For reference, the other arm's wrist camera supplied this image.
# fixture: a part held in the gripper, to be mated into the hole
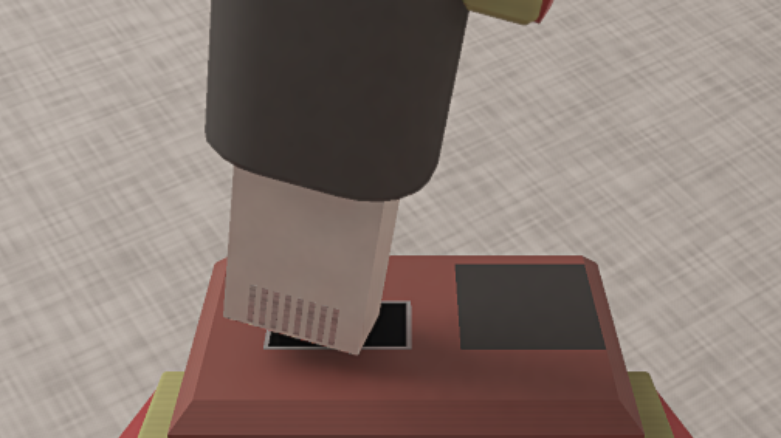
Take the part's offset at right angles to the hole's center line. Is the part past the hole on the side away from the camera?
No

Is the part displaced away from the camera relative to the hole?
No

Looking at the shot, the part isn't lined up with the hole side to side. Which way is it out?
Left

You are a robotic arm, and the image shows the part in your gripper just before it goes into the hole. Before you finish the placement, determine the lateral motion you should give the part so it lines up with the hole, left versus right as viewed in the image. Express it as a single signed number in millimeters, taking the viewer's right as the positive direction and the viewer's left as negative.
+3.1 mm

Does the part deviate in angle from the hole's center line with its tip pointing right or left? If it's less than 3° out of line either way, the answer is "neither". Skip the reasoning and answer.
Left

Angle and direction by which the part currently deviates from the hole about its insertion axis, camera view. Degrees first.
14° clockwise

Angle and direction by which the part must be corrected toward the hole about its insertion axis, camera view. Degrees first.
14° counterclockwise

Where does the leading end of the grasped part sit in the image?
[302, 318]

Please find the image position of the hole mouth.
[339, 324]

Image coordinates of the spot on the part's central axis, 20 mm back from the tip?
[331, 87]

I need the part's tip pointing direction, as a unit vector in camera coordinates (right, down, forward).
[-0.17, 0.75, 0.64]

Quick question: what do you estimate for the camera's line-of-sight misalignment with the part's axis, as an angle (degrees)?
56°

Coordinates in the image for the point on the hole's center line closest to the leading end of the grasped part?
[338, 297]

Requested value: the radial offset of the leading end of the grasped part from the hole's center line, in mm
4.3 mm
